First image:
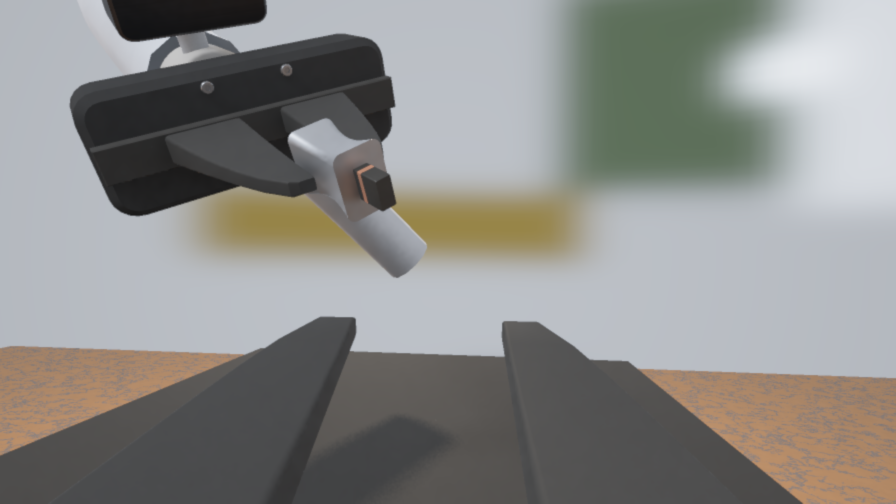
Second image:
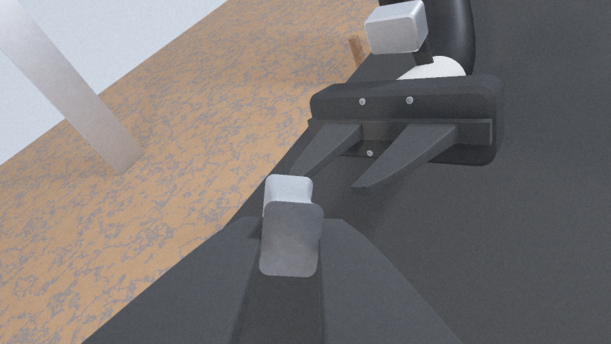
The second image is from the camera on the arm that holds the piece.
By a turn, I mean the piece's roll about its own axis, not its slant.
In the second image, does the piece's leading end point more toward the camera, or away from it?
Away

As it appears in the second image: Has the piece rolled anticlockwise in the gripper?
No
